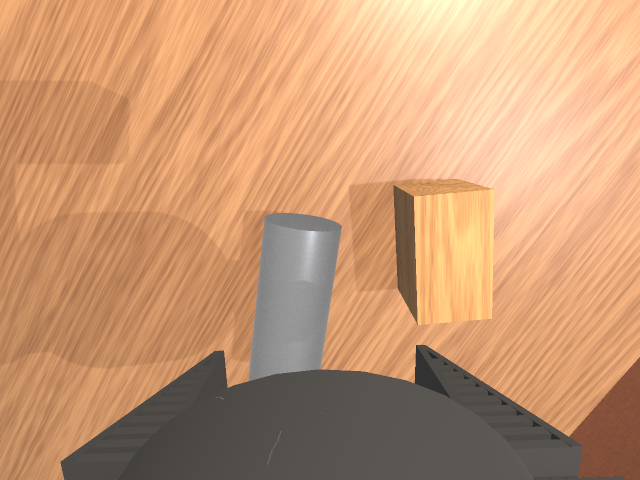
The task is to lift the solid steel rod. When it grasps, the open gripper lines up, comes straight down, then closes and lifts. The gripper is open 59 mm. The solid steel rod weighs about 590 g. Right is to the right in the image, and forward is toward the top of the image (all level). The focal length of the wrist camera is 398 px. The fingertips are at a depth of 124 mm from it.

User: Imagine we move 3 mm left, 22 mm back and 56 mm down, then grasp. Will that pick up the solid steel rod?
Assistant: No

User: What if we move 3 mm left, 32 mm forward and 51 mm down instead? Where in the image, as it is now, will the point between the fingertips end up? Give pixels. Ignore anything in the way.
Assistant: (311, 231)

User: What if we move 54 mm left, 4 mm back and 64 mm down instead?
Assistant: (204, 300)

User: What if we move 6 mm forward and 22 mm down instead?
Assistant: (319, 319)

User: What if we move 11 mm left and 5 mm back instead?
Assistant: (285, 381)
